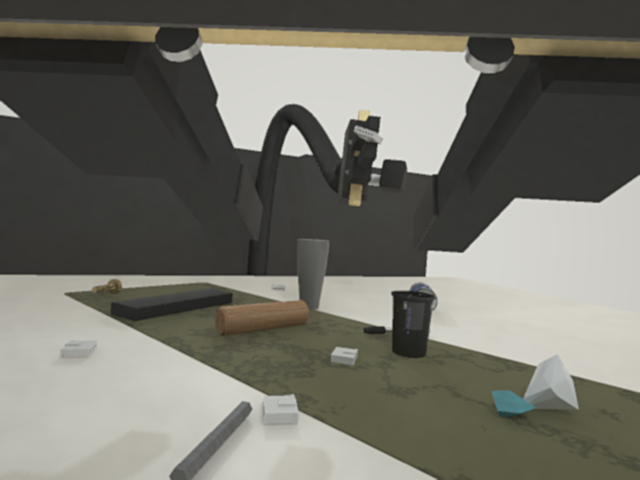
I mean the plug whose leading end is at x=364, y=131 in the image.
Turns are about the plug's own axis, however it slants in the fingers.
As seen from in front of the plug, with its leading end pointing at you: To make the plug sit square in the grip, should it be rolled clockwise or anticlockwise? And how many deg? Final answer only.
Anticlockwise, 20°
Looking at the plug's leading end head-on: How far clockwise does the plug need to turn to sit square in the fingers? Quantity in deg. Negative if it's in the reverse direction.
-20
